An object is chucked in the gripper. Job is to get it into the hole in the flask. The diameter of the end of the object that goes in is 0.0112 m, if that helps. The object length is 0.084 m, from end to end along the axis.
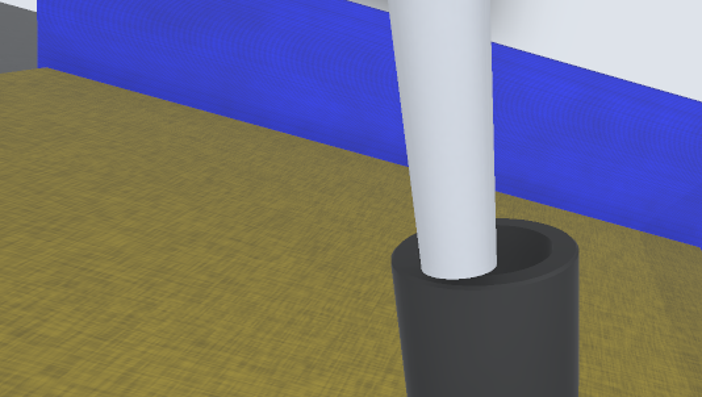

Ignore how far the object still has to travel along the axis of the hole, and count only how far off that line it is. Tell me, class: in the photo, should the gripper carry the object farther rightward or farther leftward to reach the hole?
It should carry it farther rightward.

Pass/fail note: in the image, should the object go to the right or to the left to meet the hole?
To the right

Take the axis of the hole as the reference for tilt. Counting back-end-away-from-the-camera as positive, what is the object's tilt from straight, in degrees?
3 degrees

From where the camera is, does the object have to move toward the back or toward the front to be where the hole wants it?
back

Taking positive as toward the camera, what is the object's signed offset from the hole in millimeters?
+11 mm
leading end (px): [459, 265]
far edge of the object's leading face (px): [459, 253]
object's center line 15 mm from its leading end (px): [449, 137]
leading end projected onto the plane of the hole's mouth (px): [460, 282]
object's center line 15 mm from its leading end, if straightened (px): [449, 139]
